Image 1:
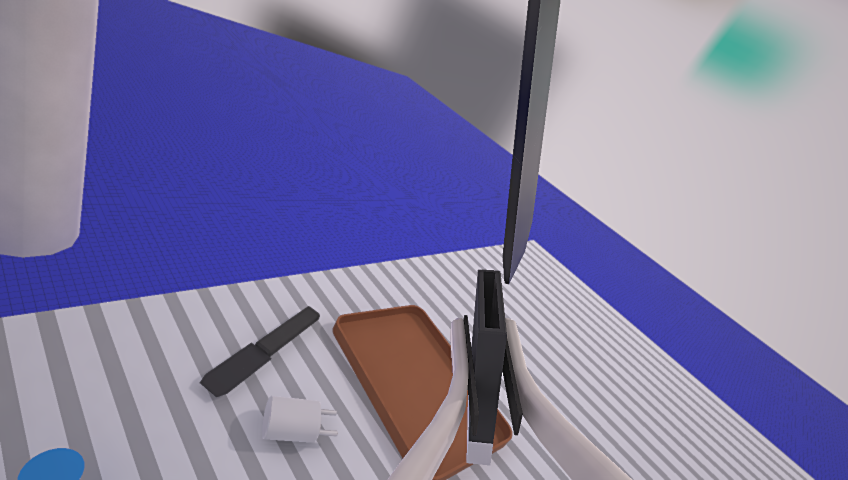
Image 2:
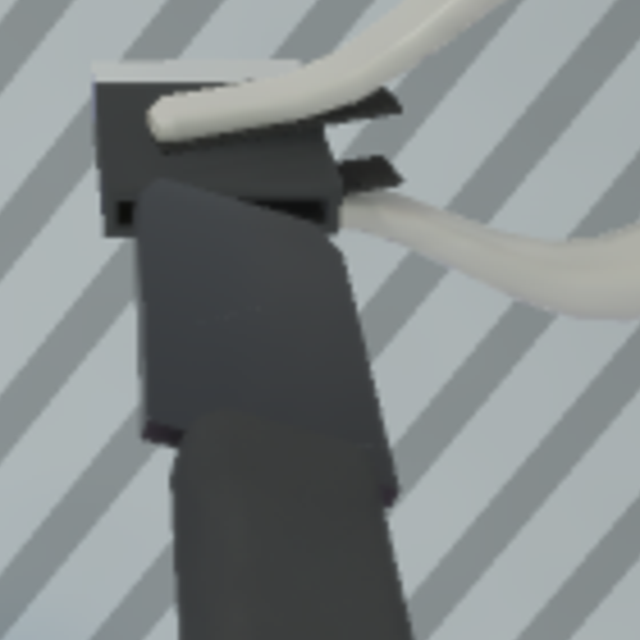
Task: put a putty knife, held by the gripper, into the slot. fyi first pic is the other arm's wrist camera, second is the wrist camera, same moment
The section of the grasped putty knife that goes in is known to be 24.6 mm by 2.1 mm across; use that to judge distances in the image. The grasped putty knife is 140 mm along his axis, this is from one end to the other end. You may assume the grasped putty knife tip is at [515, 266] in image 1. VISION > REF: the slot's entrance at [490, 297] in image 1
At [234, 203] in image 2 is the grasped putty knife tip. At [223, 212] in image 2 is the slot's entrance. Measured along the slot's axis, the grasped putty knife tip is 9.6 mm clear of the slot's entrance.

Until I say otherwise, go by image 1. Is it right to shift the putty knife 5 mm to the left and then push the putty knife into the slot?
No. Swing the putty knife's rear end 2° toward the viewer, pivoting on its tip. Turn it 17° anticlockwise, as seen from its rear end. Then make that move, and guide it straight in.
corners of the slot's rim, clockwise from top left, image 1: [483, 271], [495, 272], [499, 328], [485, 327]
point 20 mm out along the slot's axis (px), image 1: [497, 227]
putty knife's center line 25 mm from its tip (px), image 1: [526, 167]
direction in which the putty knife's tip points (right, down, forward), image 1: [-0.02, 0.91, 0.41]
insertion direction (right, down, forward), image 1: [-0.02, 0.90, 0.44]
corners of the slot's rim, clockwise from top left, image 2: [117, 200], [329, 197], [327, 223], [117, 226]
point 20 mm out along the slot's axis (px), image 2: [239, 283]
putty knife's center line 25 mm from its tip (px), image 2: [247, 298]
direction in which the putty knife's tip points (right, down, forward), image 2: [0.03, -0.57, 0.82]
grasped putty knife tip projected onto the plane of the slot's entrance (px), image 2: [227, 171]
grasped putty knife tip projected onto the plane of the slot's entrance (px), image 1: [511, 299]
